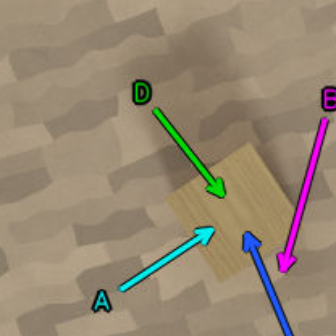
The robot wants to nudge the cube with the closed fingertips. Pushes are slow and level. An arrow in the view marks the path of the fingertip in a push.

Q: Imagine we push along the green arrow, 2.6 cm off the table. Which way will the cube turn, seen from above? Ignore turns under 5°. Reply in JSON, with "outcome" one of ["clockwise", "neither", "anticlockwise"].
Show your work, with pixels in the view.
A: The push goes from (156, 110) to (221, 194).
In the view, it goes mostly down.
The center of mass is at (237, 211).
The push's line passes through the center of mass.
Pushing down, through the center of mass, slides it with almost no turn.
Answer: {"outcome": "neither"}
